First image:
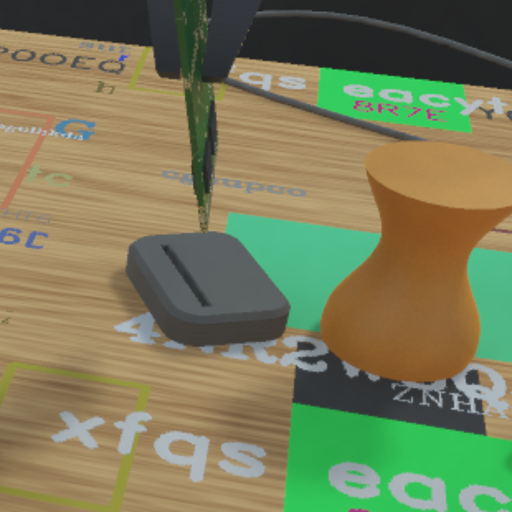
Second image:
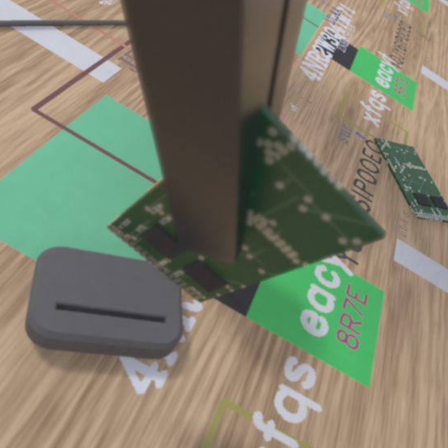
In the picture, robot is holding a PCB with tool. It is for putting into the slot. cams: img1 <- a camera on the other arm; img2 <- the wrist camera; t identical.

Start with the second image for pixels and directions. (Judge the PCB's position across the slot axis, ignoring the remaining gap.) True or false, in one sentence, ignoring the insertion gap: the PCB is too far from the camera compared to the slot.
True, it is too far from the camera.
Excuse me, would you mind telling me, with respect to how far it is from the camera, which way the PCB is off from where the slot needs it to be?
Too far from the camera
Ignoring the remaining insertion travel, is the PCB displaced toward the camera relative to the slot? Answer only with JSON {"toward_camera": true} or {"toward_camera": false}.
{"toward_camera": false}
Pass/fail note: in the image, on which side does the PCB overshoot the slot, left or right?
Right
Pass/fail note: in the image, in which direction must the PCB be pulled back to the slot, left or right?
Left
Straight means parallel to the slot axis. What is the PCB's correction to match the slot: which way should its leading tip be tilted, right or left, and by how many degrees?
Right, 16 degrees
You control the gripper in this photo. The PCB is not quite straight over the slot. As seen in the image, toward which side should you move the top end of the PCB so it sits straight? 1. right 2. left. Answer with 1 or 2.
2
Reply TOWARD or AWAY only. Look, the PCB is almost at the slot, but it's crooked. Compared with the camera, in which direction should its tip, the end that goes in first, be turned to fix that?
TOWARD
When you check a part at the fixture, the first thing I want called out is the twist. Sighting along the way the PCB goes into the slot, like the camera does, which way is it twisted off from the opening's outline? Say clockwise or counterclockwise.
clockwise
